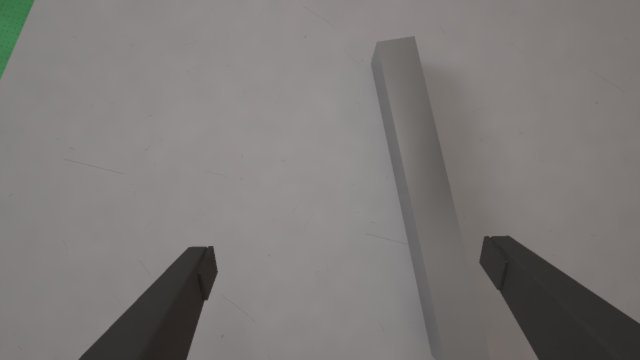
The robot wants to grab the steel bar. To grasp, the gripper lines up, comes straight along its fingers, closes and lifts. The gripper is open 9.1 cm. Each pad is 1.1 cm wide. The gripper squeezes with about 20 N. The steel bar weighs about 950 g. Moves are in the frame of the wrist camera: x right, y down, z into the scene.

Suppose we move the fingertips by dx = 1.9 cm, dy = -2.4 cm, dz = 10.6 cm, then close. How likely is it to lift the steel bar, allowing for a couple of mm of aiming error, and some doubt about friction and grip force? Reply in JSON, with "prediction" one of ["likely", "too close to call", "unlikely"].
{"prediction": "too close to call"}

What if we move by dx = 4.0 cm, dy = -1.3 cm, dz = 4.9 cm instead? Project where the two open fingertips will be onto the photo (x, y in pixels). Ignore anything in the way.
[329, 208] and [519, 201]

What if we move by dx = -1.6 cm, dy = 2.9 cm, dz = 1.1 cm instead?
[181, 329] and [424, 320]

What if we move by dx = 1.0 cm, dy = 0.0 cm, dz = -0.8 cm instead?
[240, 264] and [523, 254]

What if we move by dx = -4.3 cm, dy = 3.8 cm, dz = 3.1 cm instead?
[135, 331] and [348, 323]

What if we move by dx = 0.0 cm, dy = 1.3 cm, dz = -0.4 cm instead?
[212, 300] and [485, 290]

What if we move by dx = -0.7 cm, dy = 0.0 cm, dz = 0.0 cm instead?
[194, 258] and [459, 248]

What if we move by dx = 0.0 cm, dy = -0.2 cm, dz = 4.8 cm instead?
[244, 231] and [436, 225]
